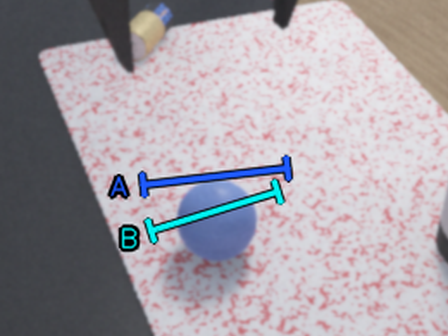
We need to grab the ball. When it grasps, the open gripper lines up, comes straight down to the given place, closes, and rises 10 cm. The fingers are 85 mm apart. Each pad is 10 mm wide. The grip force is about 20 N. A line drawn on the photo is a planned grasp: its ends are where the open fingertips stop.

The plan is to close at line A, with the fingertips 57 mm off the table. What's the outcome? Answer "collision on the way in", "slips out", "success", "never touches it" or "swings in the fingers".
never touches it
